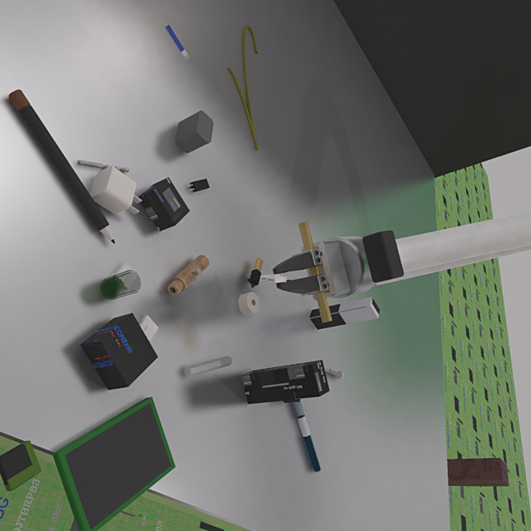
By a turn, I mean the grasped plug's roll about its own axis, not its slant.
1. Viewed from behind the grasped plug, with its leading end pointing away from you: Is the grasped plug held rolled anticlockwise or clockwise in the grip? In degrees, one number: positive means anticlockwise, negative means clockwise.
19.9
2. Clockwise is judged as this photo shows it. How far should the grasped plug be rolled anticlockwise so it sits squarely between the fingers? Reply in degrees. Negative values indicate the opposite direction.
19.9
